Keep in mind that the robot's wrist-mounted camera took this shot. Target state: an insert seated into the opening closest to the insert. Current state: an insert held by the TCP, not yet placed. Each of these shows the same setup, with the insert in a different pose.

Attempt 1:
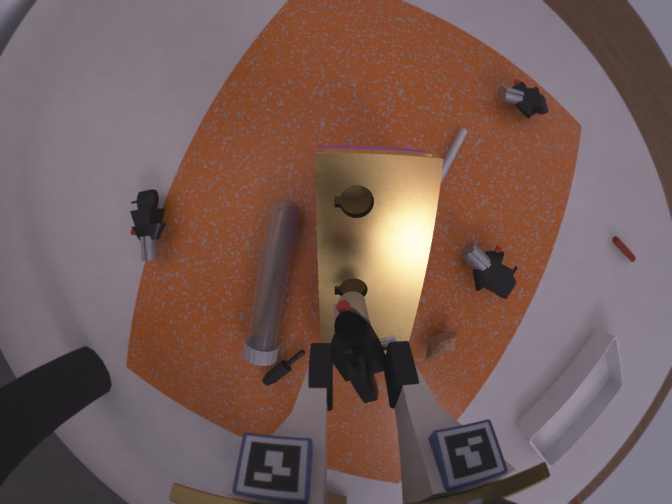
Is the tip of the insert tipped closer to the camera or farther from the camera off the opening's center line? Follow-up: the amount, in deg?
0°

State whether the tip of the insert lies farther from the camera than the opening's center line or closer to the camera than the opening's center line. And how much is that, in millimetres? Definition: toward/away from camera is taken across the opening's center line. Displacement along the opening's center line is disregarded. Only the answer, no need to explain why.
closer, 1.5 mm
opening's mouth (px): (353, 290)
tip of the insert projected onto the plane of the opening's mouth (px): (350, 288)
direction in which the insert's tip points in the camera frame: [-0.05, -0.49, 0.87]

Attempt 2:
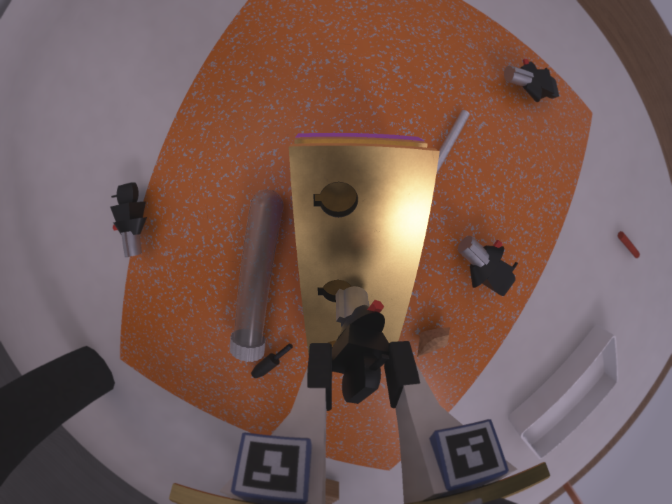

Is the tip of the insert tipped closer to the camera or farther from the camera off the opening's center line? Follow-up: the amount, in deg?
0°
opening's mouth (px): (337, 291)
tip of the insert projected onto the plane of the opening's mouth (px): (353, 290)
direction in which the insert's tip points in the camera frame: [0.00, -0.58, 0.82]

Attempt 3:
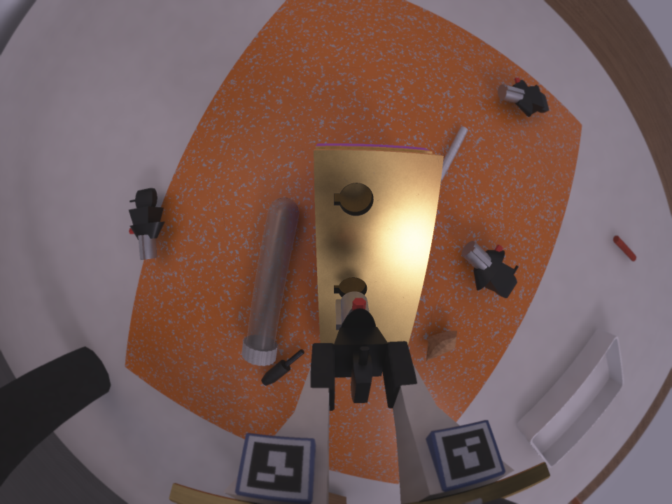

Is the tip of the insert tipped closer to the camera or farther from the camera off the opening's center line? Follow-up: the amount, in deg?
0°

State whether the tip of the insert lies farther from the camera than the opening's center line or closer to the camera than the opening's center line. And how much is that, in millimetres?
0.0 mm
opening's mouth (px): (352, 289)
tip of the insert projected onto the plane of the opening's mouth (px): (352, 289)
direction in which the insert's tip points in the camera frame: [0.00, -0.49, 0.87]
